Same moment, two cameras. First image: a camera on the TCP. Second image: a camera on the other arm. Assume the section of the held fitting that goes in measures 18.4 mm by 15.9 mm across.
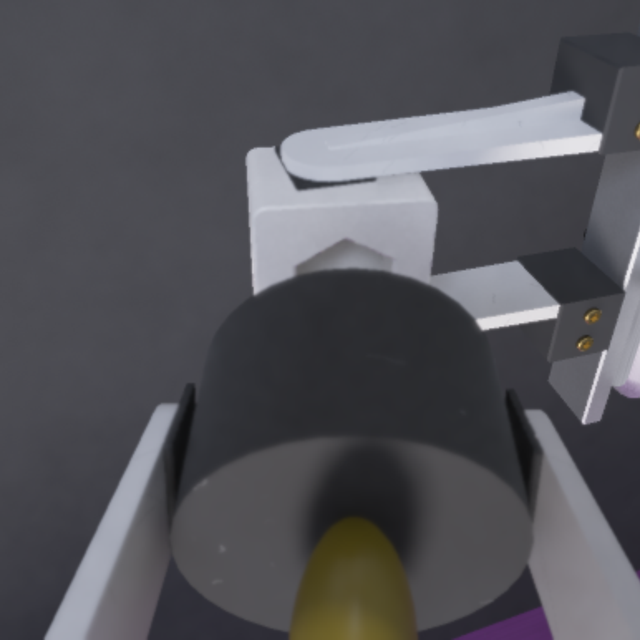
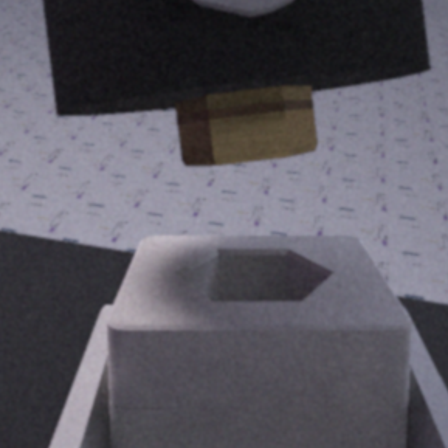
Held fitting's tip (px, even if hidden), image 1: (348, 346)
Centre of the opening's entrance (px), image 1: (344, 288)
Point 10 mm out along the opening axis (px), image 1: (354, 323)
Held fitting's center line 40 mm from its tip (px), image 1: (351, 607)
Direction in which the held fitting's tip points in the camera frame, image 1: [0.01, -0.63, 0.77]
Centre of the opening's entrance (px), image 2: (254, 272)
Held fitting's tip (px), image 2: (250, 159)
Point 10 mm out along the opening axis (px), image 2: (255, 200)
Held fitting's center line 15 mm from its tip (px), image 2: (237, 47)
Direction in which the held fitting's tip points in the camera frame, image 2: [0.12, 0.99, 0.00]
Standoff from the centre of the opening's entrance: 15.1 mm
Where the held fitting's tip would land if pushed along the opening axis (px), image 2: (250, 267)
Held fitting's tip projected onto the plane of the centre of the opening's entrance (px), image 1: (334, 291)

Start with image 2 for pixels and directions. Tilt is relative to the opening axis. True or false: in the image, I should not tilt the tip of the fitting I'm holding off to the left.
False

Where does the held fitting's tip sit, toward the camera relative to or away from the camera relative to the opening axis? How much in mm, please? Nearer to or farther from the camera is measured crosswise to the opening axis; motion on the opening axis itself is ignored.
Away, 1.8 mm

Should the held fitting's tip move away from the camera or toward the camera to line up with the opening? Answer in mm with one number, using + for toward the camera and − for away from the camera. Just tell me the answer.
1.8

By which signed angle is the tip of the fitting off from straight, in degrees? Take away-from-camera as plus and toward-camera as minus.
-9°

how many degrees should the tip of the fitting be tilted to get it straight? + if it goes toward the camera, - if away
-9°

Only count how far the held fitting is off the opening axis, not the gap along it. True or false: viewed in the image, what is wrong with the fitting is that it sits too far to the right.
False

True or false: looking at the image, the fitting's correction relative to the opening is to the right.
True
